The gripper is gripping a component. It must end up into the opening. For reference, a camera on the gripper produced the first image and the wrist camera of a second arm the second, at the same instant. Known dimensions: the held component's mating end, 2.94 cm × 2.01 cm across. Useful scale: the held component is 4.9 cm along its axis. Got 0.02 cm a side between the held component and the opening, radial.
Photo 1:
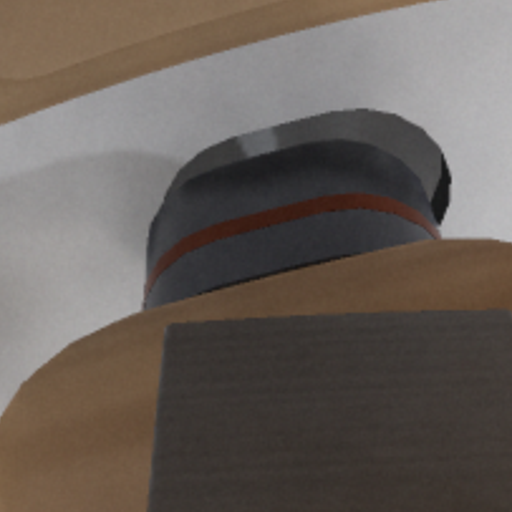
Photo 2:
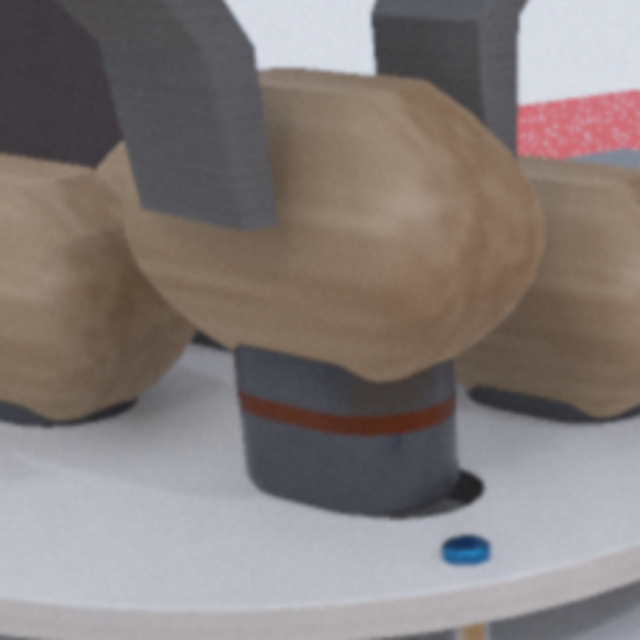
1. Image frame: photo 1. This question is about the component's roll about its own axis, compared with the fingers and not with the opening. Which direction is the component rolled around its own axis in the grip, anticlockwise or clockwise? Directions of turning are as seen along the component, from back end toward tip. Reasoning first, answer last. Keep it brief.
Across its tip, its midline runs from [161, 262] to [418, 197]
Square in the fingers, that would run from [154, 240] to [419, 221]
So it's rolled about 13° anticlockwise
=> Anticlockwise

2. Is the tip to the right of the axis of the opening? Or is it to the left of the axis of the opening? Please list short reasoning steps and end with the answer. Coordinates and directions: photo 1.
Tip at [287, 228], opening at [307, 207]
Gap along the axis ≈ 0.2 mm
Pushed straight in, it lands at [287, 227]
Its miss has a component of 22.0 px to the left
Scale that way ≈ 9.8 px/mm
Offset = 22.0 / 9.8 = 2.2 mm
=> Left

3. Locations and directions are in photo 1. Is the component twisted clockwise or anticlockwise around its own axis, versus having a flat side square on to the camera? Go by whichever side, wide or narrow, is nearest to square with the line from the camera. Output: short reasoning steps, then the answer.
Across its tip, its midline runs from [161, 262] to [418, 197]
Square to the camera, that would run from [156, 247] to [420, 213]
So it's rolled about 9° anticlockwise
=> Anticlockwise

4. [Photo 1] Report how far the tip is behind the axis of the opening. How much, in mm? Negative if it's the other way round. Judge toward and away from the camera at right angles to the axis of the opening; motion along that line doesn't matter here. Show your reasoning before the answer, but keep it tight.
Photo 1: tip at [287, 228], opening at [307, 207]
Photo 2: tip at [352, 482], opening at [377, 482]
Let g be the gap along the axis, d the offset away from photo 1's camera, and s the offset to the right in photo 1
s ≈ -2.2 mm
In photo 1 it looks 1.9 mm out along the axis: 0.57 g + 0.82 d + 0.02 s = 1.9
In photo 2 it looks 0.2 mm out along the axis: 0.94 g - 0.24 d - 0.26 s = 0.2
Solving: g = 0.2 mm, d = 2.2 mm
=> 2.2
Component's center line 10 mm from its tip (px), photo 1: [295, 288]
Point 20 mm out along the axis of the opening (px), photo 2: [366, 330]
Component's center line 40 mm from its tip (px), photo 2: [327, 162]
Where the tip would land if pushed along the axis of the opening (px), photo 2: [352, 483]
